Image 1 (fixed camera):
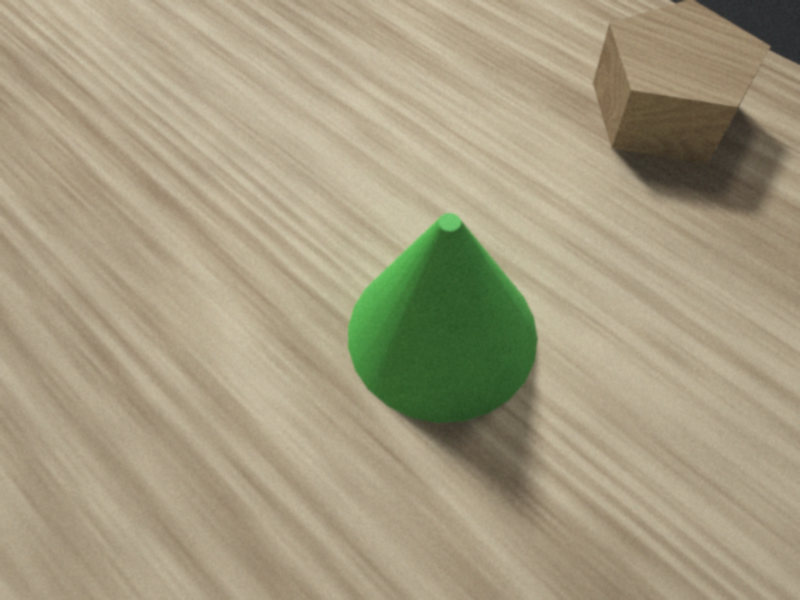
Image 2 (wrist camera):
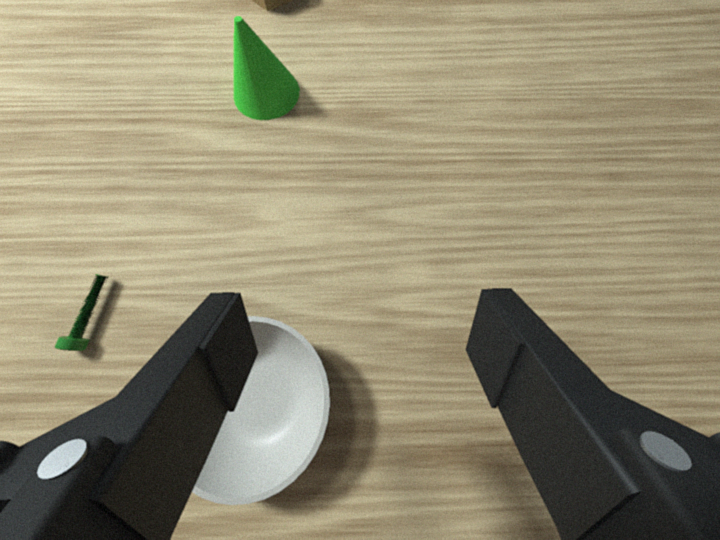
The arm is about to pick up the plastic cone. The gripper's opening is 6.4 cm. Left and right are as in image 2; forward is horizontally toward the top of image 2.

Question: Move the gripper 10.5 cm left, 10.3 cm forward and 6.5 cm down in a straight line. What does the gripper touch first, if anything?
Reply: Nothing
